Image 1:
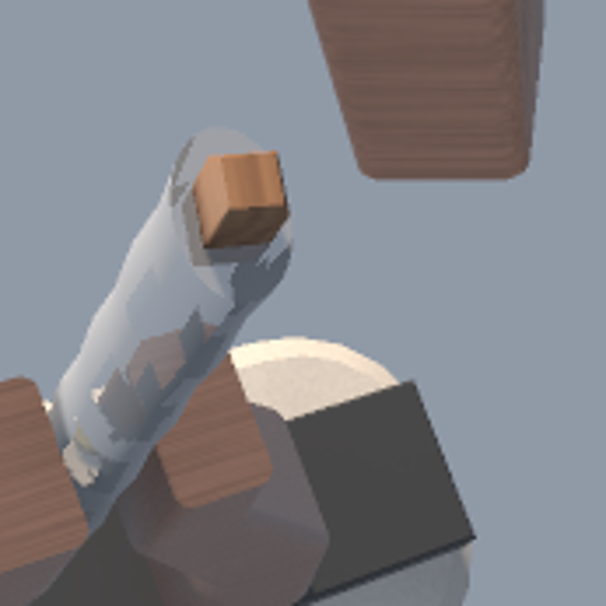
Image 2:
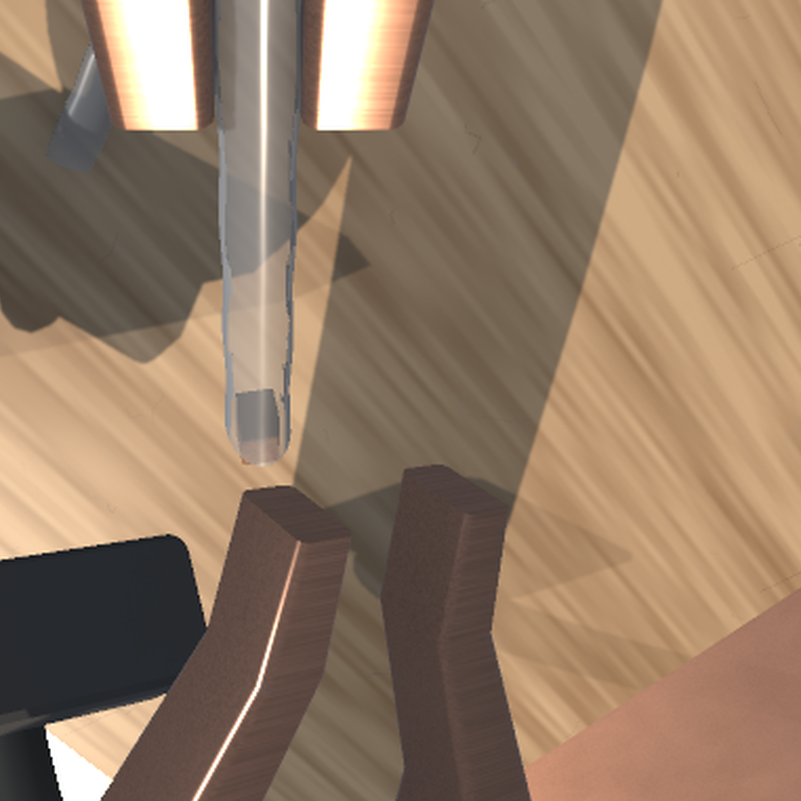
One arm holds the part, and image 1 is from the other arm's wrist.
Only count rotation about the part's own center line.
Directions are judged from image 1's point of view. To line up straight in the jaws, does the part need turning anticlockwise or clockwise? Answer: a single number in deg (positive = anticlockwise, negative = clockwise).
10
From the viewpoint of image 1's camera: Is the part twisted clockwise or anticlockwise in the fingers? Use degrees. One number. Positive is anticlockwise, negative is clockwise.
-10
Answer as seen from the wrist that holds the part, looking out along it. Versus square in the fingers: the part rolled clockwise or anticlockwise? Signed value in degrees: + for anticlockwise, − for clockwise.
10
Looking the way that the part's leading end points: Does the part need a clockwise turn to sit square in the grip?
Yes
